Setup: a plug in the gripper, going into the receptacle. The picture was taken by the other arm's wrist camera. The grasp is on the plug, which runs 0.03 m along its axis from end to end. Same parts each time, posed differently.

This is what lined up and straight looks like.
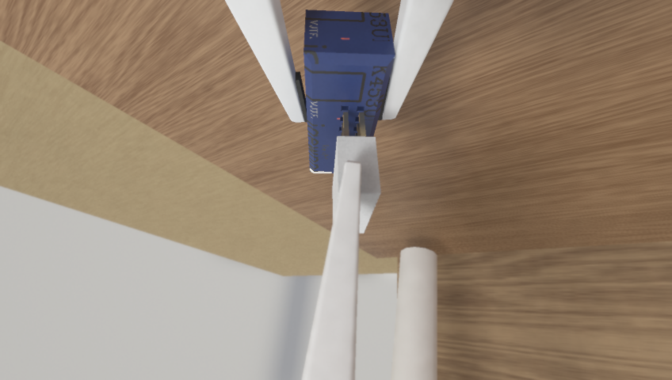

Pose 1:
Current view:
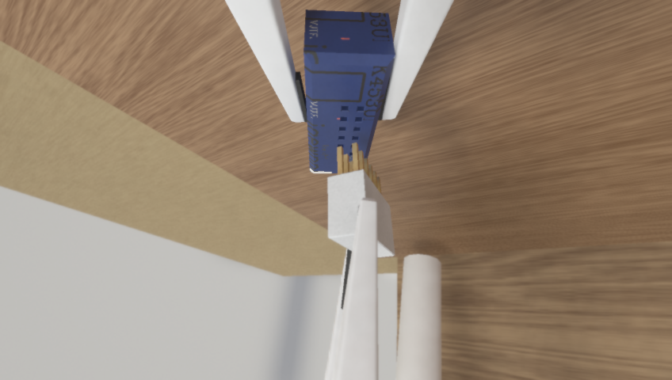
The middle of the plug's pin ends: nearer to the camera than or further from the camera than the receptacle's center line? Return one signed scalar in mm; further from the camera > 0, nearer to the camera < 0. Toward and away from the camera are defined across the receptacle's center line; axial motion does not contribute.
3.9

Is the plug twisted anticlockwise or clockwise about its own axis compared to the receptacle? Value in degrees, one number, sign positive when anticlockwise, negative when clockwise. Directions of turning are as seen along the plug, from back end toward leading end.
26.5

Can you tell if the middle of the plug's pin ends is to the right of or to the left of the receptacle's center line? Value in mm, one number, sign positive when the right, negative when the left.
3.4

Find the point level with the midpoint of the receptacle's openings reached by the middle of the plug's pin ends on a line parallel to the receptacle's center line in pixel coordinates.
(359, 140)

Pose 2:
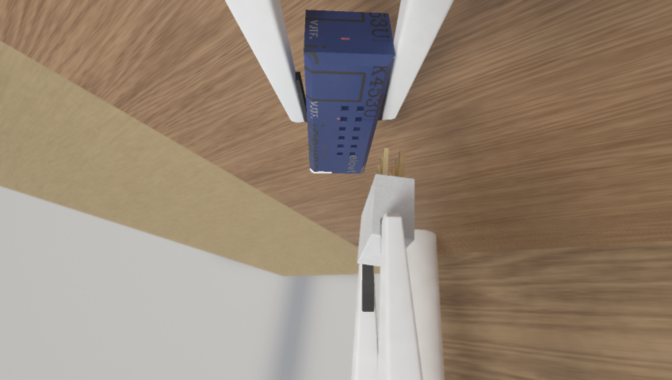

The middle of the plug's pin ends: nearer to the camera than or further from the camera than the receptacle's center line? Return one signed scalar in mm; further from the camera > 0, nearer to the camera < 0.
6.7

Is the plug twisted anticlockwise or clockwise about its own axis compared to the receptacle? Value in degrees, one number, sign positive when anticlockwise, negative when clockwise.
0.0

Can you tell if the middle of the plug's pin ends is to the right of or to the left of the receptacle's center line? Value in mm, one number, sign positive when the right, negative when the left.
11.7

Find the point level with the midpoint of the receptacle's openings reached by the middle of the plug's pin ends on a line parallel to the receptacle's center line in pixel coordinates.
(382, 142)

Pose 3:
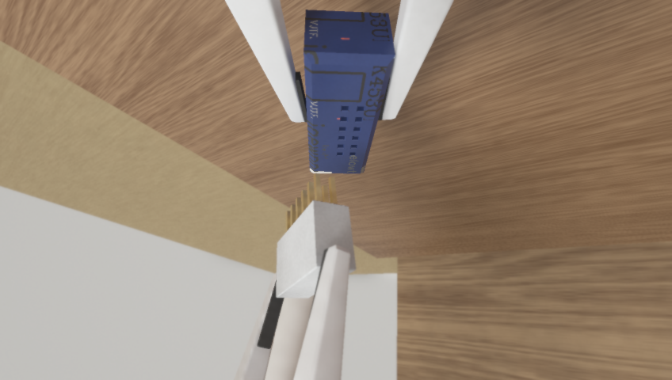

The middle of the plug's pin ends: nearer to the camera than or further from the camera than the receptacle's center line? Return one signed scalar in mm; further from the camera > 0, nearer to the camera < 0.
5.9

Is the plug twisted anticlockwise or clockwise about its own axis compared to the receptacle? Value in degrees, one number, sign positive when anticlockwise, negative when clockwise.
-24.7

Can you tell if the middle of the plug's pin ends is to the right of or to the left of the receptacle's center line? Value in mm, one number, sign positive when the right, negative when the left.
-14.6

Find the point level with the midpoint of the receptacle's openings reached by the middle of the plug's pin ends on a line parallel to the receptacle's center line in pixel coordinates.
(309, 144)

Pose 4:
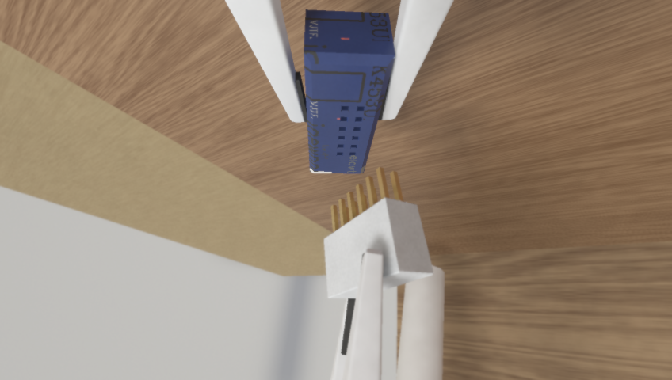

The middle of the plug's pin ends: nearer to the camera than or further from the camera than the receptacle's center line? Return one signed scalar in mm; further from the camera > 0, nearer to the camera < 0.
-0.8

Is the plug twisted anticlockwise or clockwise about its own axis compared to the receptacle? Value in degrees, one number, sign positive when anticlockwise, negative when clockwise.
-28.4

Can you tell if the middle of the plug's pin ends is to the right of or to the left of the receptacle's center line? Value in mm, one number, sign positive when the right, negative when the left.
2.8

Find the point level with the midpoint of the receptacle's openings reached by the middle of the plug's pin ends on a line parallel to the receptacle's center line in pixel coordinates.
(357, 132)

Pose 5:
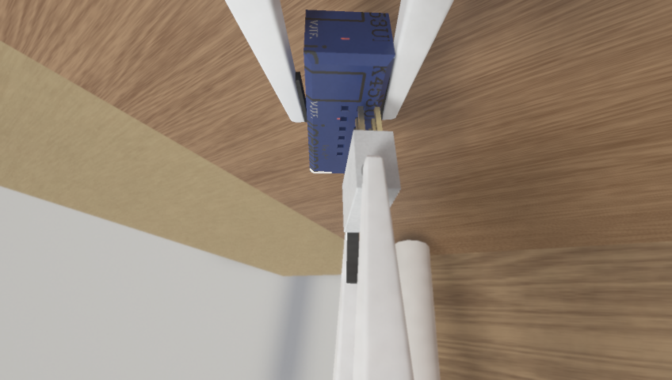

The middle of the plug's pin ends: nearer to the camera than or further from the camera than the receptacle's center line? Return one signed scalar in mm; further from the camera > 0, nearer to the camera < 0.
-2.7

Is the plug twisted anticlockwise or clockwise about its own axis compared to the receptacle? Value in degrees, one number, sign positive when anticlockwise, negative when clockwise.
-1.5

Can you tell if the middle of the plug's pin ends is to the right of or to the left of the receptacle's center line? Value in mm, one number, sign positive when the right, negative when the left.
4.4

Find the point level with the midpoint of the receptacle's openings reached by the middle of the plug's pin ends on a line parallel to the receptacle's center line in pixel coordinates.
(361, 128)

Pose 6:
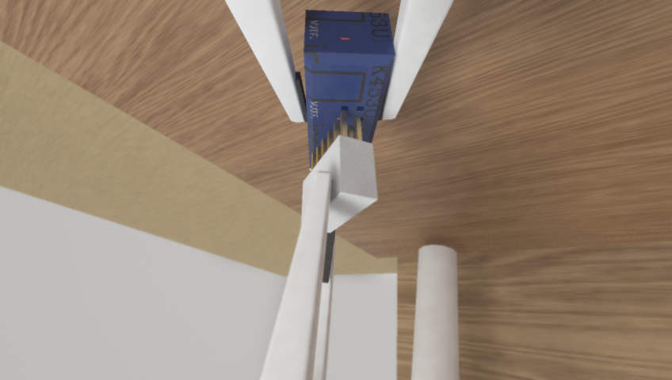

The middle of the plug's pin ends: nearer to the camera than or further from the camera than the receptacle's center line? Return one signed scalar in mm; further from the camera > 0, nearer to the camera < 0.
-0.6

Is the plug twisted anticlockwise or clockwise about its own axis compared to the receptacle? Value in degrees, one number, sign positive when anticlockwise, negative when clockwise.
-22.0

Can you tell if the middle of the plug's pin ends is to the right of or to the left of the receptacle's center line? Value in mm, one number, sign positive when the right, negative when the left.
-5.6

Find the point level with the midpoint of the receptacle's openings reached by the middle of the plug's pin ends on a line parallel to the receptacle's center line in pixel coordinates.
(333, 133)

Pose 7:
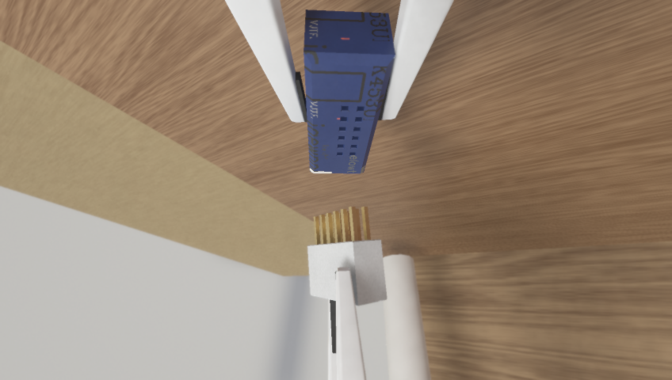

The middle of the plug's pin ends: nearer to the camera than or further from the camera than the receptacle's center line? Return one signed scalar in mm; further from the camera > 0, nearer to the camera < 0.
14.9

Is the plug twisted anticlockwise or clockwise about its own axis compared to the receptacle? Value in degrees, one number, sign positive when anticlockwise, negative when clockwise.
-27.5

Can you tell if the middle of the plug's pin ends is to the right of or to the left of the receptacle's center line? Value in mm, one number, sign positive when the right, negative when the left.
-5.1

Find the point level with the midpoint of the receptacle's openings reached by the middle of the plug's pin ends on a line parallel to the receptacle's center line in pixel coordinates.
(336, 157)
